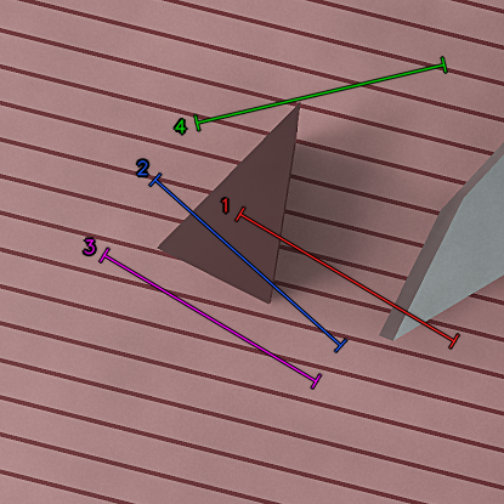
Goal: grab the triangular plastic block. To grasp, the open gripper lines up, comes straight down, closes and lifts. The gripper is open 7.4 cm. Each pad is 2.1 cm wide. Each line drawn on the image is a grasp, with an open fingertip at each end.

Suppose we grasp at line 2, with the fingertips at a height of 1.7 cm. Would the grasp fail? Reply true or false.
false
